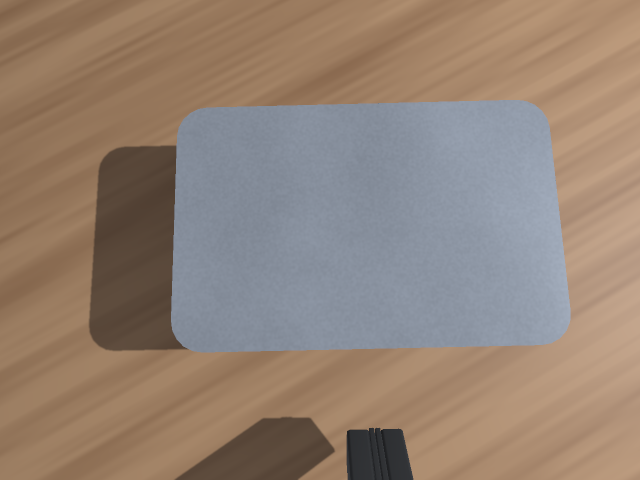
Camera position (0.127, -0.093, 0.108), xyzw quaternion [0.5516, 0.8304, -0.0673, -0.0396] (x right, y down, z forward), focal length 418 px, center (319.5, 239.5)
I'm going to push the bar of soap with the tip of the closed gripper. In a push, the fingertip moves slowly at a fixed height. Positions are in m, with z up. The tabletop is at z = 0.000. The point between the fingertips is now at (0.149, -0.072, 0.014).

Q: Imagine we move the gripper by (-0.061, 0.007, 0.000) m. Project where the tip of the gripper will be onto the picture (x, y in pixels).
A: (502, 196)

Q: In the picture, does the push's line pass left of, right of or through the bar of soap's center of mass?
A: Right of it

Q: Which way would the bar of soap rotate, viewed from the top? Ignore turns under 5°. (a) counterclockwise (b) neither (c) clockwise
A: a

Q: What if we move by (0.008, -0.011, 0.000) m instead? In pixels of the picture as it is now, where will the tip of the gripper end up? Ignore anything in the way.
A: (311, 461)
